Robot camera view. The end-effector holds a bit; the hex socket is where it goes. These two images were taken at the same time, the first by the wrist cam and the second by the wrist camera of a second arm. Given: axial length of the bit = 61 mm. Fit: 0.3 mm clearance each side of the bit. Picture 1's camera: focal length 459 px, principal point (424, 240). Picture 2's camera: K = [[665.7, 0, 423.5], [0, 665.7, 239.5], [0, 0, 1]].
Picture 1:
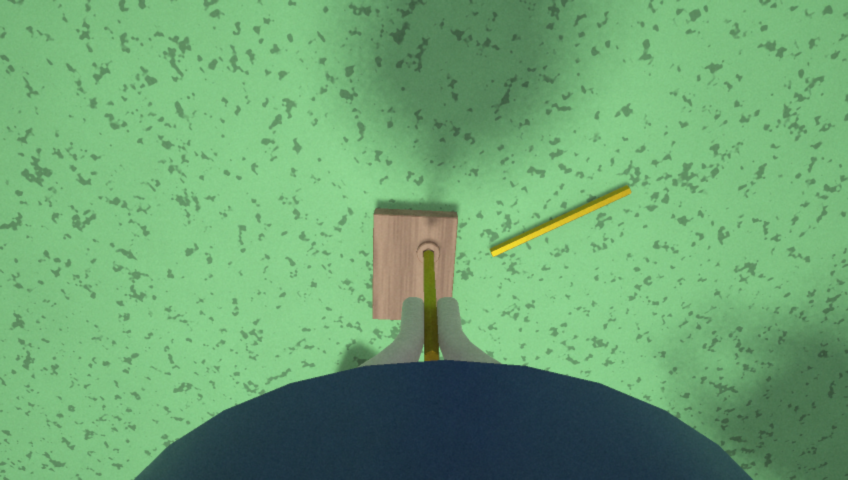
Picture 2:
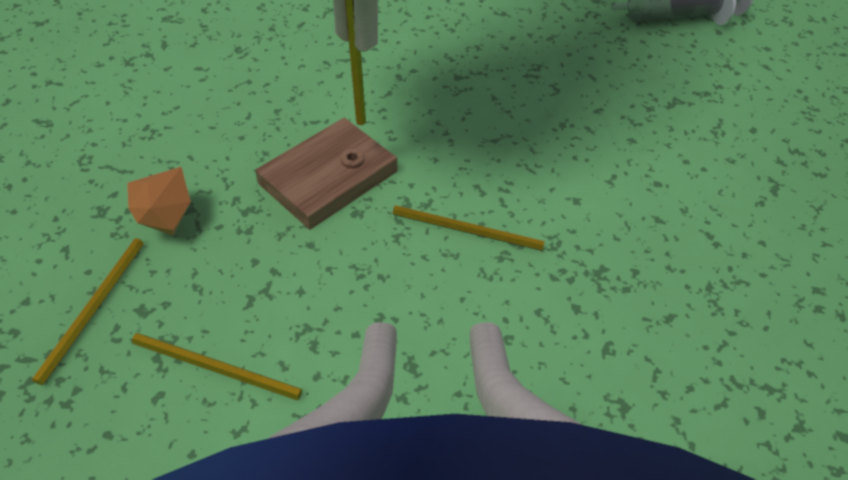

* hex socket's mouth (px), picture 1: (428, 254)
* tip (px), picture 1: (428, 254)
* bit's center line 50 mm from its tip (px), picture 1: (430, 332)
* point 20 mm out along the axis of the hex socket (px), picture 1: (428, 274)
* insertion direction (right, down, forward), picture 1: [0.00, -0.34, 0.94]
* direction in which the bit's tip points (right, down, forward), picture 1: [0.00, -0.39, 0.92]
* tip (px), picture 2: (361, 122)
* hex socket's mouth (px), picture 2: (352, 156)
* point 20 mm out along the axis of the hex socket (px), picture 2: (350, 119)
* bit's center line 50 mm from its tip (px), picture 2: (352, 14)
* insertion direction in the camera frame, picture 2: [-0.05, 0.62, 0.78]
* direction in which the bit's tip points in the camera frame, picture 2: [-0.02, 0.58, 0.81]
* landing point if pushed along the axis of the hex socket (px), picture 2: (361, 149)
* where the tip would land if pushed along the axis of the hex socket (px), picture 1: (428, 241)

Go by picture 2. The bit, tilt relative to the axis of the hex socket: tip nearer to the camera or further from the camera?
further

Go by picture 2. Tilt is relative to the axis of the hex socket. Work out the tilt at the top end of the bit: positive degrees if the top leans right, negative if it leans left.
-2.1°

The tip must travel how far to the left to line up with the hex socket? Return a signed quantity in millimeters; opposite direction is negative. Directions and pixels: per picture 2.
4.1

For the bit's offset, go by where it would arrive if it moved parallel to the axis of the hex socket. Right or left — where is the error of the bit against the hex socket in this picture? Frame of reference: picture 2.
Right

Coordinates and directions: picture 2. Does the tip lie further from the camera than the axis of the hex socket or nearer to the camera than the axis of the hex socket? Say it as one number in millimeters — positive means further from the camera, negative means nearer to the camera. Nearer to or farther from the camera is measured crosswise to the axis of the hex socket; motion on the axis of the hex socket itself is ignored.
3.8

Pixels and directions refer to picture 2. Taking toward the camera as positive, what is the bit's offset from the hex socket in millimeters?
-3.8 mm
